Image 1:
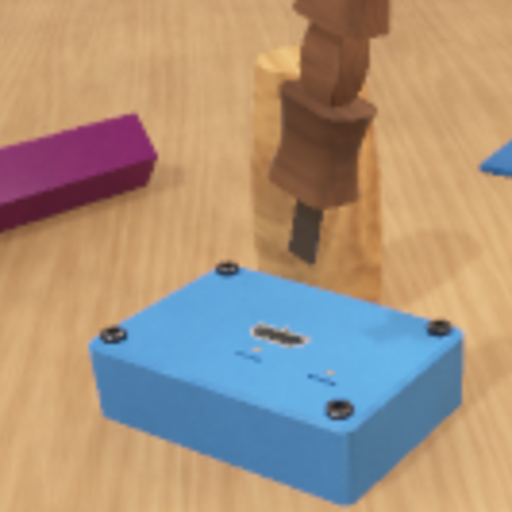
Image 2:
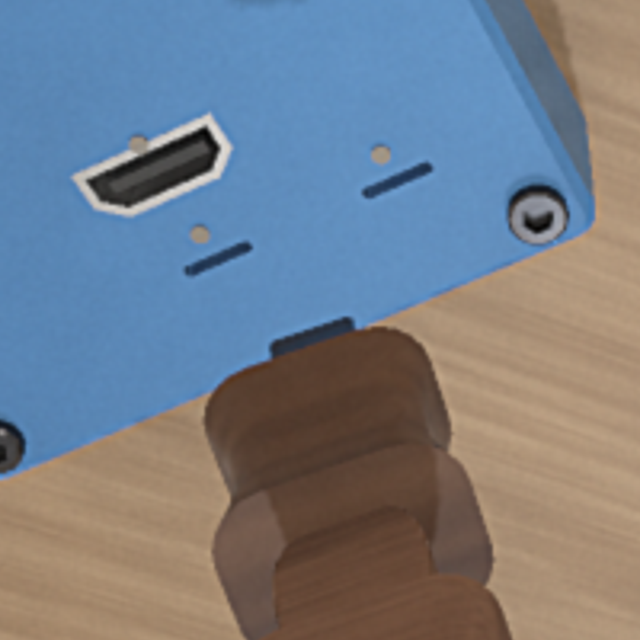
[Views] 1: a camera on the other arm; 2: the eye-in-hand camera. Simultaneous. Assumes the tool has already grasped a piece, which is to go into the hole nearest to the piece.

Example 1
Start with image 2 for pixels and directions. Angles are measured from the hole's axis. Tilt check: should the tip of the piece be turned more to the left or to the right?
right
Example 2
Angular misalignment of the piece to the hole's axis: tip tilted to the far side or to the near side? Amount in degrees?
Far side, 9°
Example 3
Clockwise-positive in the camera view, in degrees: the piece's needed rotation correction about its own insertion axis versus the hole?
-12°
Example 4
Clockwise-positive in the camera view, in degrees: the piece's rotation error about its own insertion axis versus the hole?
12°
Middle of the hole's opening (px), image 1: (321, 380)
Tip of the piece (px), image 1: (301, 257)
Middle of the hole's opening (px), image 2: (397, 180)
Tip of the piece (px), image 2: (311, 333)
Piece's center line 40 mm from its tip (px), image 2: (362, 588)
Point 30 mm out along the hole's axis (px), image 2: (381, 345)
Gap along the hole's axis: 0.0280 m
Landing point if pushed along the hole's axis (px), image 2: (336, 181)
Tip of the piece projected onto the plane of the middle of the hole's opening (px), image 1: (308, 368)
